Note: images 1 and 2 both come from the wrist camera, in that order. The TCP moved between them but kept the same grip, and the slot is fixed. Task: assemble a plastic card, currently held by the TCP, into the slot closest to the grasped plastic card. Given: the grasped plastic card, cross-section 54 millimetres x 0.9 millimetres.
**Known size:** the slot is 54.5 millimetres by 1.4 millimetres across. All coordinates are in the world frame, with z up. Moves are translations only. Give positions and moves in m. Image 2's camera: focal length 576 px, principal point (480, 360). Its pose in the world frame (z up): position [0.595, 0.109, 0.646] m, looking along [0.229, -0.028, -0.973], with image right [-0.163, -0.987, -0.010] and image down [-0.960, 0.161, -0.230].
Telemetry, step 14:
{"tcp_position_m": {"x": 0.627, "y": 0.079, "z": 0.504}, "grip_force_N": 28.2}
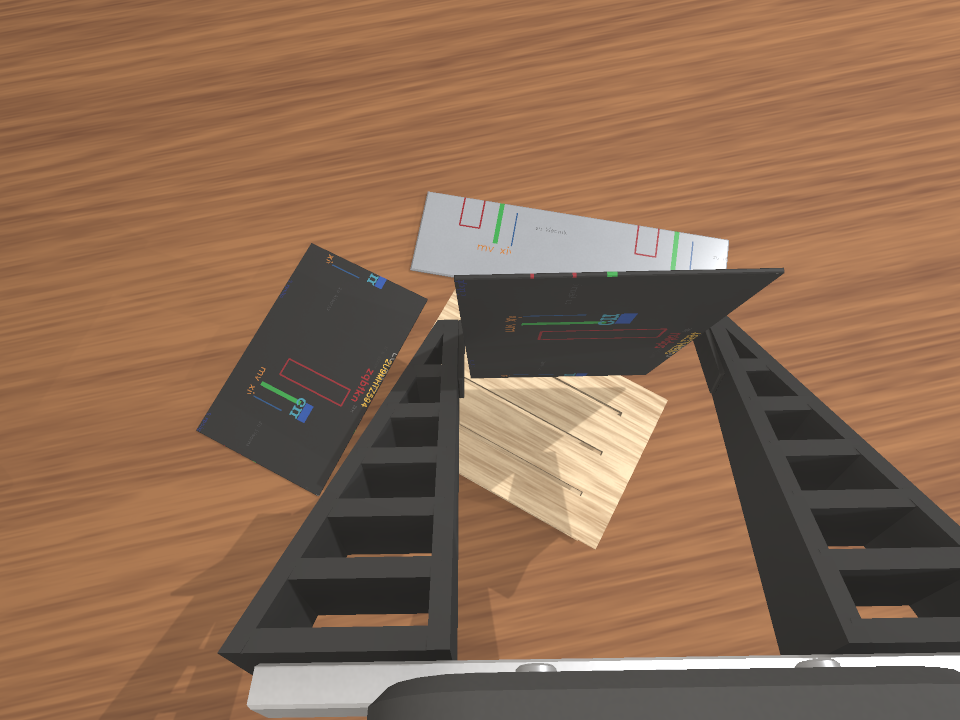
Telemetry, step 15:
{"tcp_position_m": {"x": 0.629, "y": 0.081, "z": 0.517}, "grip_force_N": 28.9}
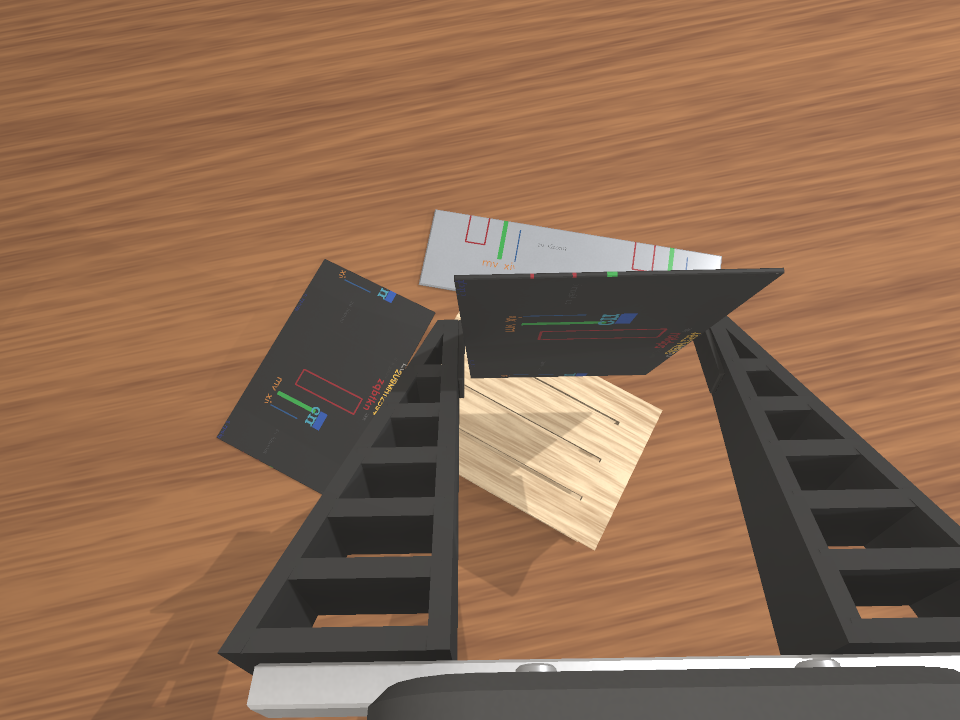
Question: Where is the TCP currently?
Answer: {"x": 0.629, "y": 0.081, "z": 0.517}
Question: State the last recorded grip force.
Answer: 28.9 N
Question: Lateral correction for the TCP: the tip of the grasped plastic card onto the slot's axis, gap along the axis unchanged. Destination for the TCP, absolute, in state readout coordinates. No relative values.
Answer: {"x": 0.630, "y": 0.082, "z": 0.517}
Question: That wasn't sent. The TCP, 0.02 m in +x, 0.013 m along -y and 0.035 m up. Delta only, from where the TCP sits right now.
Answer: {"x": 0.020, "y": -0.013, "z": 0.035}
